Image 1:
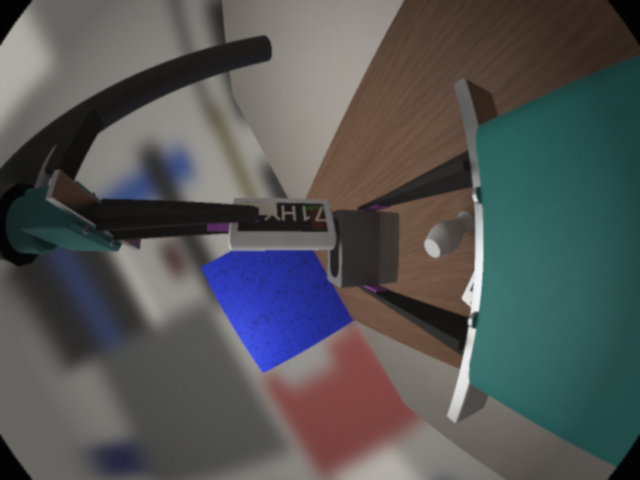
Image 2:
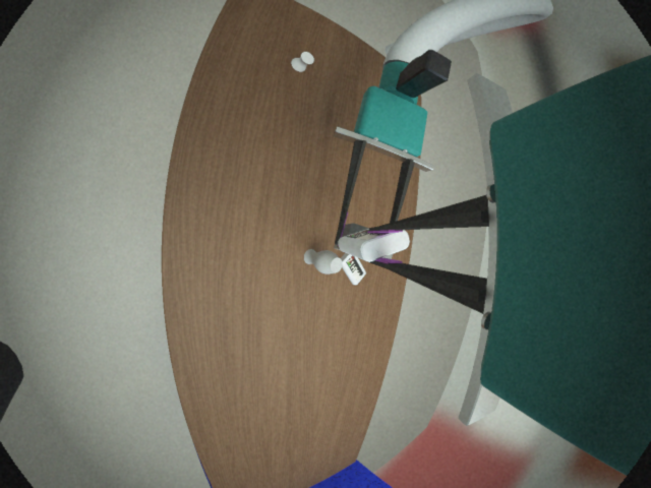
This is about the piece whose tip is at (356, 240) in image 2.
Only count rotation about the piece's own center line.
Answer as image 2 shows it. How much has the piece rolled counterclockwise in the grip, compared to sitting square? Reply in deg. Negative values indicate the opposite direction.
18
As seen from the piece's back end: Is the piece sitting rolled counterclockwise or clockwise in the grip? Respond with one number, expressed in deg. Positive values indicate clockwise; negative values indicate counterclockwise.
-18
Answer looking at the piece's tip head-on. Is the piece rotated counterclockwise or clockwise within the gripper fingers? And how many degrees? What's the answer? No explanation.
Clockwise, 18°
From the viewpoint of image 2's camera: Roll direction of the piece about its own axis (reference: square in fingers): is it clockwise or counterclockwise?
Counterclockwise
